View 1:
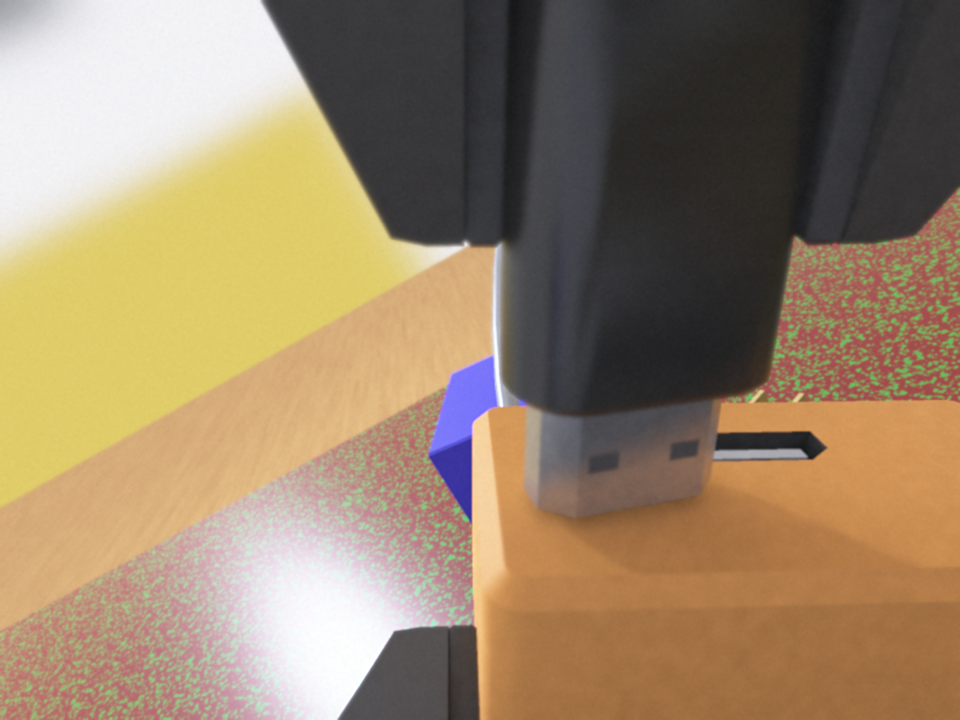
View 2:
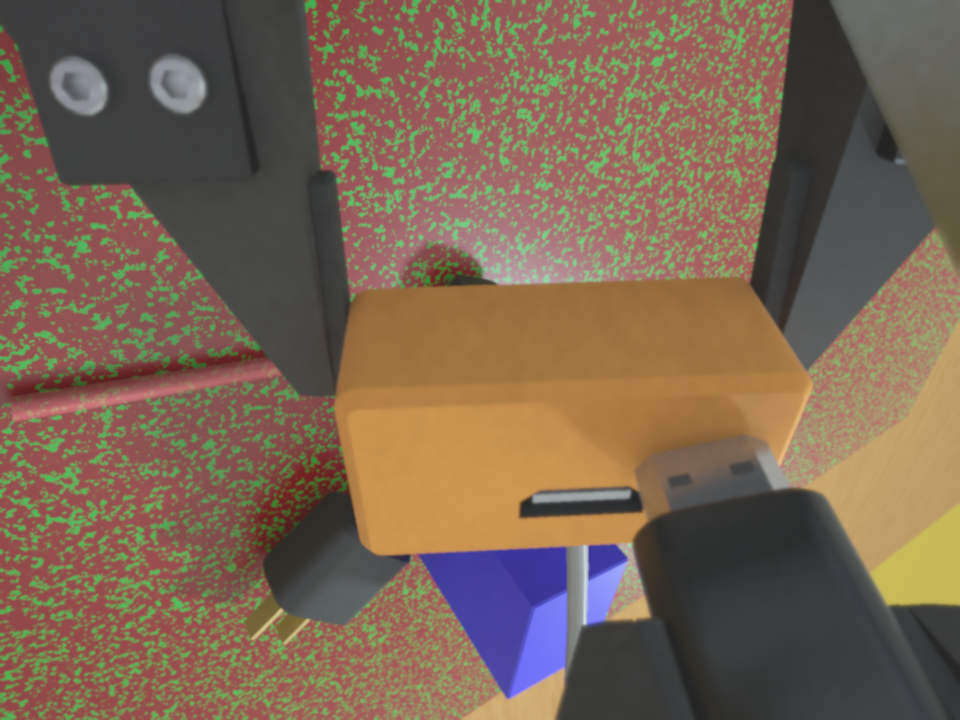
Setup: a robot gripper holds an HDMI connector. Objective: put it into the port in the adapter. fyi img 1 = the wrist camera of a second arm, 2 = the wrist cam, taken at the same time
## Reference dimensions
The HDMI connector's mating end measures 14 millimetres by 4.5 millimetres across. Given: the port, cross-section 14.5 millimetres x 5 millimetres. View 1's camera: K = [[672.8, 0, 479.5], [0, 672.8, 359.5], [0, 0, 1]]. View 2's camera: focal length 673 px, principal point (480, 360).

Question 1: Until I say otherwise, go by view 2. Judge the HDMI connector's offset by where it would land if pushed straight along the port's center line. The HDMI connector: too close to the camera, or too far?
Too close
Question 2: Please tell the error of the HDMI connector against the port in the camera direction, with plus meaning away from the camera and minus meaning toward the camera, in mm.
-3.2 mm
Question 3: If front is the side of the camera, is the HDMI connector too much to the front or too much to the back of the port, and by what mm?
Too much to the front, 3.2 mm.
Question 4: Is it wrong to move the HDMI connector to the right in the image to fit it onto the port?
Yes
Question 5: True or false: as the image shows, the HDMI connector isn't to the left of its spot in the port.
True
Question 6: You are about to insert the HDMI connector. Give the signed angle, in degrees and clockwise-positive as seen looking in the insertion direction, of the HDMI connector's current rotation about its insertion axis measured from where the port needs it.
-15°
